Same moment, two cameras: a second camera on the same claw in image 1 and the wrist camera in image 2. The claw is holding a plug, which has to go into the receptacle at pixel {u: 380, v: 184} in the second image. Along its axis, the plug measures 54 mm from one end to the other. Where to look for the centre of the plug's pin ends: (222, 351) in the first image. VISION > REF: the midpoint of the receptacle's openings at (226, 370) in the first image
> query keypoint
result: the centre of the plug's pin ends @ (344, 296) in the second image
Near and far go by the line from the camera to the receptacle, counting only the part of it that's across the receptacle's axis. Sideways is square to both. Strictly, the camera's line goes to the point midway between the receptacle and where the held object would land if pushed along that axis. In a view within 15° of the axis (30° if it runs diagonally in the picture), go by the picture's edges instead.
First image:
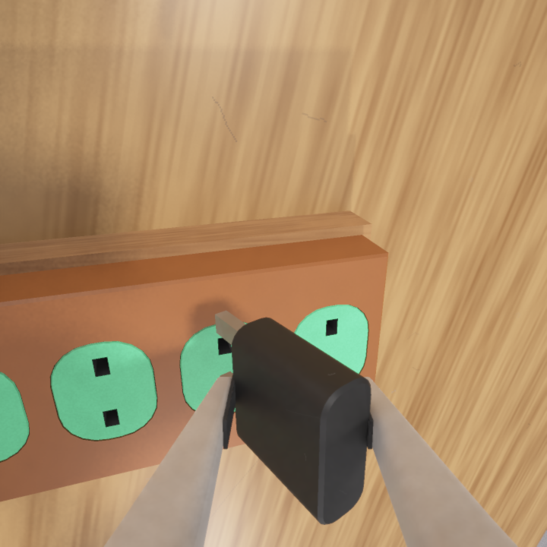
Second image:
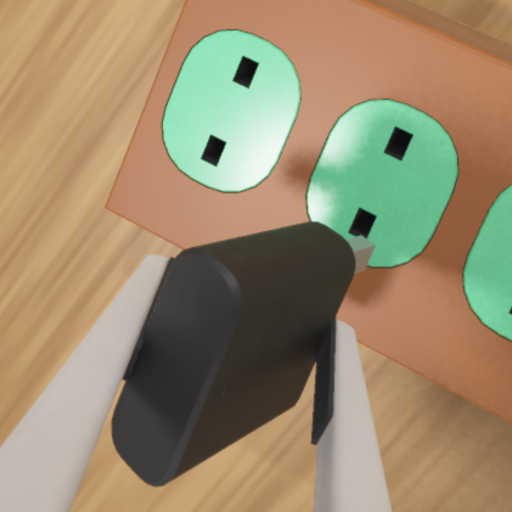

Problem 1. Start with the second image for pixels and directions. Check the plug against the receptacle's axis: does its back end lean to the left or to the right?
left
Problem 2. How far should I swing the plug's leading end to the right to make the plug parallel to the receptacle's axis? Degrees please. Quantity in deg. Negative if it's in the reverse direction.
-20
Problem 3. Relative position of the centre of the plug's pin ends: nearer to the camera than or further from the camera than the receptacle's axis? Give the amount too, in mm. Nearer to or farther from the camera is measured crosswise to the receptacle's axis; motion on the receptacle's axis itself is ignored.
further, 21 mm
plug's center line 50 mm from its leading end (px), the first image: (334, 446)
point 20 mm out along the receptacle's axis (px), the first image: (238, 406)
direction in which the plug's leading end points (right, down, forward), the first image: [-0.60, -0.29, 0.74]
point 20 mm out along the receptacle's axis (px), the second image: (366, 204)
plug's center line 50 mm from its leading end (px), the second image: (186, 361)
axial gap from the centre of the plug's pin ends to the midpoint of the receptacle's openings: 18 mm
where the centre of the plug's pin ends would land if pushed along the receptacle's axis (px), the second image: (359, 268)
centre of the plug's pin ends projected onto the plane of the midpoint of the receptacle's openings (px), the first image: (212, 322)
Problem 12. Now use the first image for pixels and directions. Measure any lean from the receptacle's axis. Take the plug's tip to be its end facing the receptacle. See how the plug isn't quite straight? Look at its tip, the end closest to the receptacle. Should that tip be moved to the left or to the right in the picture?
Right
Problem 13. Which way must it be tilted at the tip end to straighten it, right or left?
right
